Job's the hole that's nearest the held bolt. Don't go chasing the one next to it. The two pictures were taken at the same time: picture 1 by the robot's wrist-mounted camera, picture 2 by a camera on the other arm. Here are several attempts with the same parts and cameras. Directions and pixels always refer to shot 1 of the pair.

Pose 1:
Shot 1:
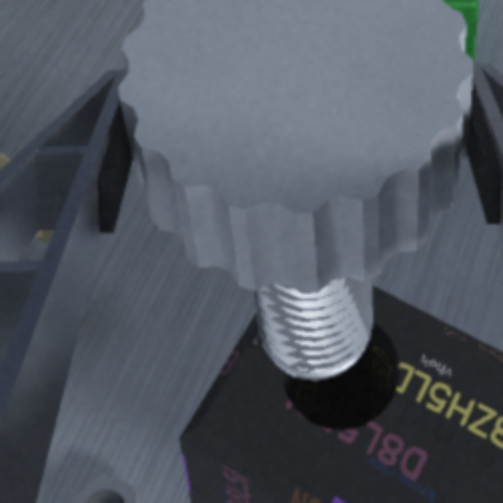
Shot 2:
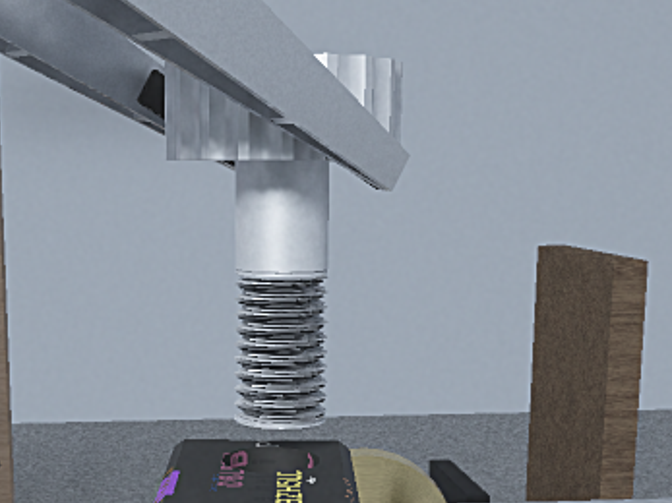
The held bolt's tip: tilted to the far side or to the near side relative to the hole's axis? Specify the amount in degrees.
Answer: 1° to the near side

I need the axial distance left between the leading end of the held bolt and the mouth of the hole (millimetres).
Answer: 5.4

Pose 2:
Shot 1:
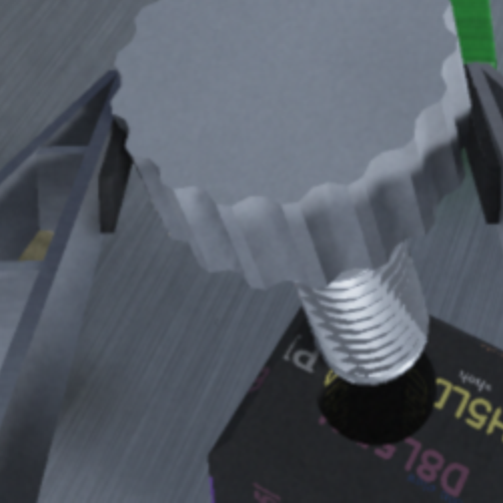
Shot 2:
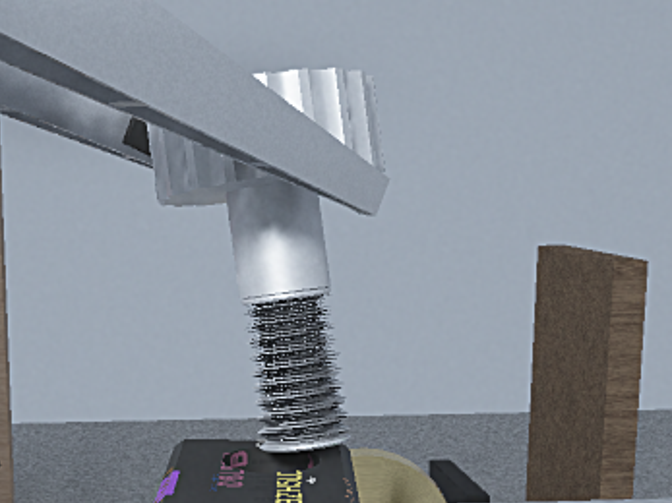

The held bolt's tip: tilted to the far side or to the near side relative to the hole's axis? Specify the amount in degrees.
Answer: 4° to the far side

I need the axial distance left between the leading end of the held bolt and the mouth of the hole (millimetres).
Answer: 1.6

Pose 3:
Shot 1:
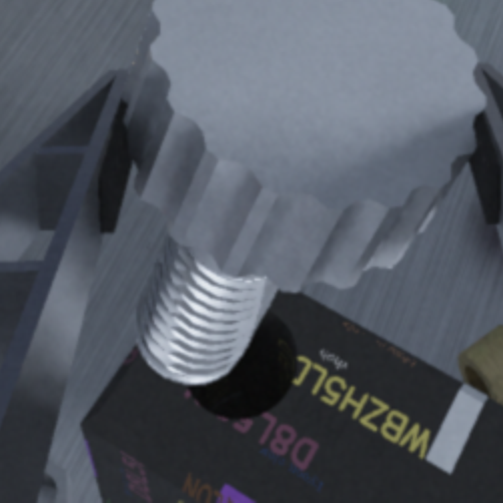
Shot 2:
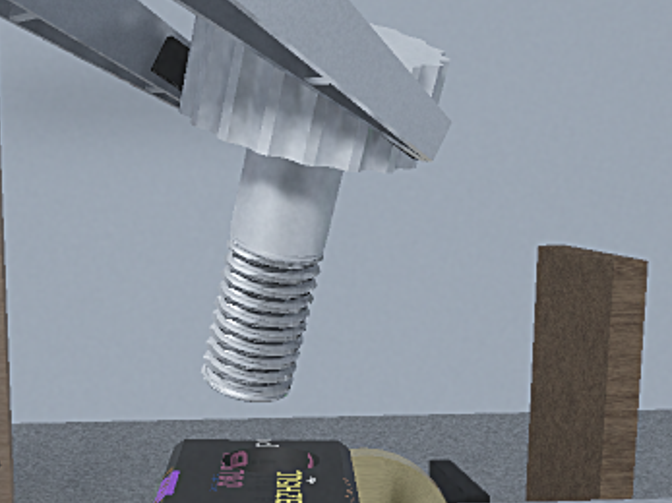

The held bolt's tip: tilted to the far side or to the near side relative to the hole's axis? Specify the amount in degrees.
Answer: 1° to the near side

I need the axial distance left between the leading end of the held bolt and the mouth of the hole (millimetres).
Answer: 12.3

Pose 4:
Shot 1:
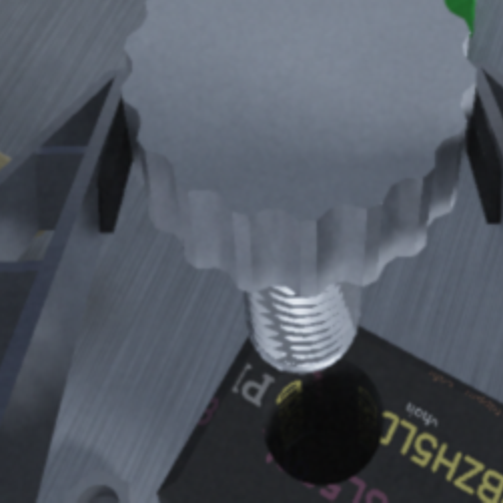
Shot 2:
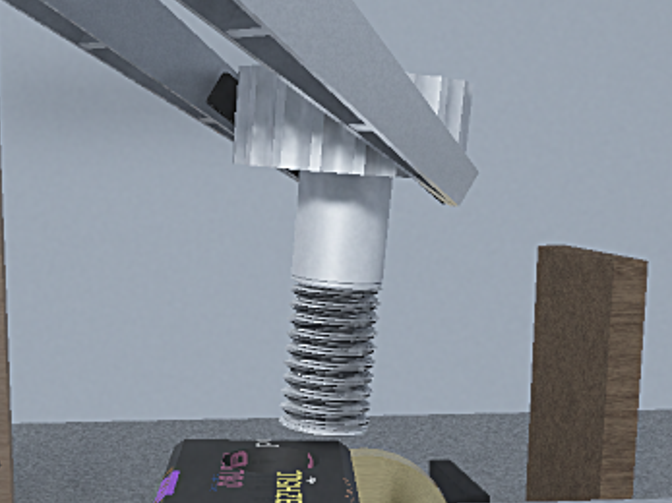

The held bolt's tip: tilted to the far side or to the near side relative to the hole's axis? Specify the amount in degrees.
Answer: 4° to the near side

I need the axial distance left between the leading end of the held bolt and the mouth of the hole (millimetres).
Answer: 3.7

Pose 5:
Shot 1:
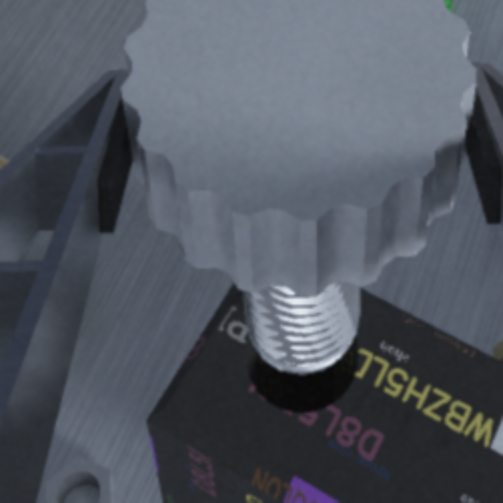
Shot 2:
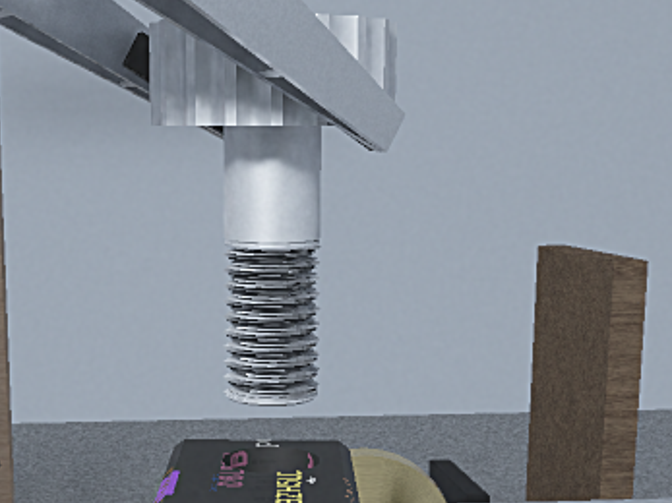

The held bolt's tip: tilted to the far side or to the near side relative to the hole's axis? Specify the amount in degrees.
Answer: 0°

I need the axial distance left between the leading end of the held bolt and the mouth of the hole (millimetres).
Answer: 10.9

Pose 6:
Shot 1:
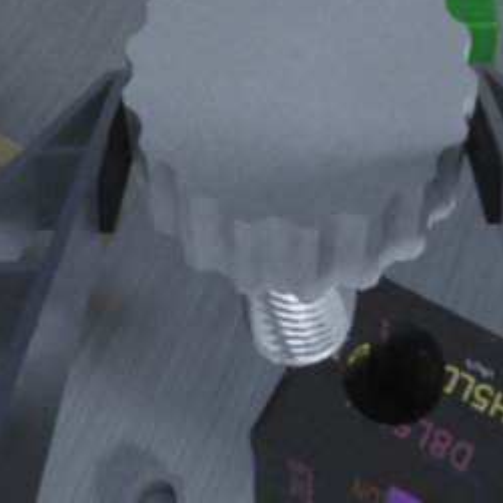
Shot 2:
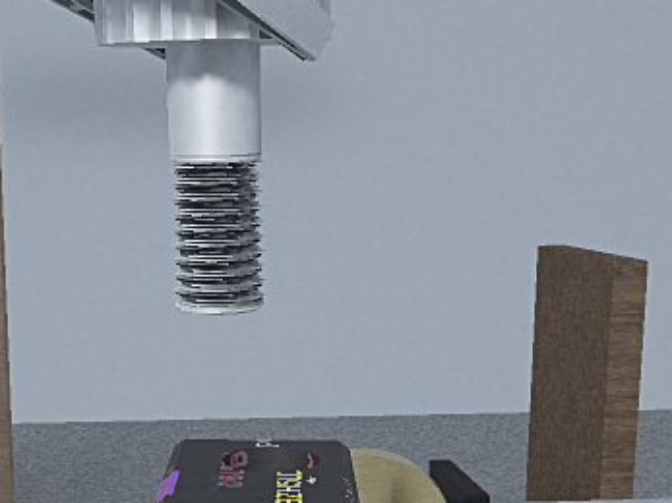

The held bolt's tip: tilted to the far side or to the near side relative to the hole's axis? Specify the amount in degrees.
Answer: 2° to the far side

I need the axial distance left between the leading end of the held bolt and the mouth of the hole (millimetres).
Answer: 24.1
